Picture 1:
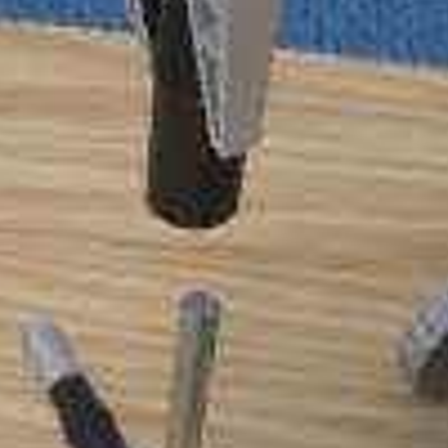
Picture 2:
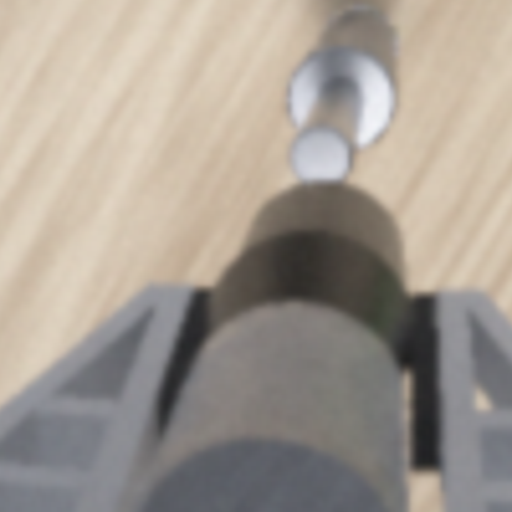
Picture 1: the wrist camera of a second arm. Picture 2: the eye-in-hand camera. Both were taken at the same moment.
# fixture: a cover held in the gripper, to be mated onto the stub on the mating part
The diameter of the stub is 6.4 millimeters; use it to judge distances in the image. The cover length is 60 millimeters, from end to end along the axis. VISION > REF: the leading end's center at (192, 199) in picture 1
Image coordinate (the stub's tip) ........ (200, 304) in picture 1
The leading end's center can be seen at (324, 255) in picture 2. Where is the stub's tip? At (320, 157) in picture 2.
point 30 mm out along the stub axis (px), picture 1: (220, 150)
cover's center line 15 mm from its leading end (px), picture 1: (201, 113)
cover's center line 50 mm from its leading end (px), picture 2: (283, 473)
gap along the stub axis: 24 mm
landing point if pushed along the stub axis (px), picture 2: (336, 203)
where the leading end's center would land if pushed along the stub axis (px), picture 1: (178, 318)
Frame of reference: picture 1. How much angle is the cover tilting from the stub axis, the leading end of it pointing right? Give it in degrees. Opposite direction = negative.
0
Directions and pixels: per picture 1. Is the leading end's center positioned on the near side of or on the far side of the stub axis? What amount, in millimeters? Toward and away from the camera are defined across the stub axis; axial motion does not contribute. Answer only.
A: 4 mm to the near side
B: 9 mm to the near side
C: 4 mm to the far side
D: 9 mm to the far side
A
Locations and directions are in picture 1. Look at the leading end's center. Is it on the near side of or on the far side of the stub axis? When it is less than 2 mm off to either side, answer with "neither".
near side
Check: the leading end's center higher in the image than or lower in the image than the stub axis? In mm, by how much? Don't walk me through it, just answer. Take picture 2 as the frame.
lower, 5 mm
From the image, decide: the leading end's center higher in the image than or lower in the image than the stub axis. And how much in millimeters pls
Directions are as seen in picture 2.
lower, 5 mm
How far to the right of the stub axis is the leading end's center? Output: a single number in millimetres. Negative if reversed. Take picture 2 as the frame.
+2
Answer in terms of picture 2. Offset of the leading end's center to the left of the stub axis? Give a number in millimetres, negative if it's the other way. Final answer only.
-2
